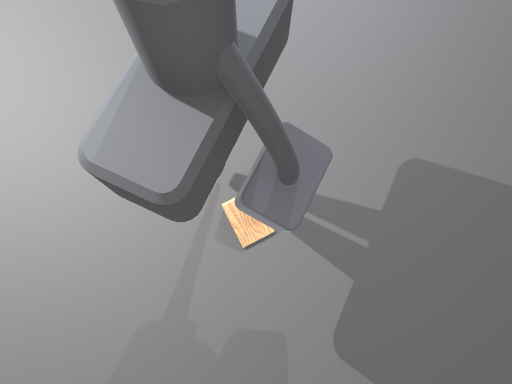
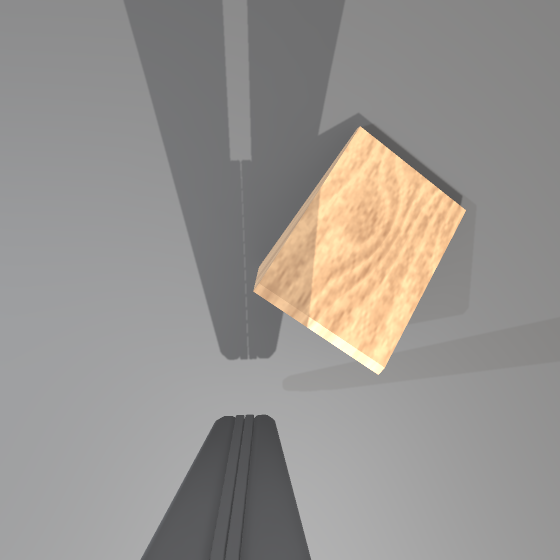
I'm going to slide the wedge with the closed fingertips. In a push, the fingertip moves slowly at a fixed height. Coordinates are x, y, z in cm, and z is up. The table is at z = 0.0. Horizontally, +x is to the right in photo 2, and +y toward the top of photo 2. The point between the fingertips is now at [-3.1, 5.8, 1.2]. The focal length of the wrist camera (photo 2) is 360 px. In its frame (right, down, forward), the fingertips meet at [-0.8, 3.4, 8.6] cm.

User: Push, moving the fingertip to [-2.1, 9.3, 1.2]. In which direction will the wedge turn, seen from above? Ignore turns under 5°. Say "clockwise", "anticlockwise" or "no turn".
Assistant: clockwise

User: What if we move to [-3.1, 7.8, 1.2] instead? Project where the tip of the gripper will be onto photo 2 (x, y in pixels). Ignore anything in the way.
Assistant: [243, 348]
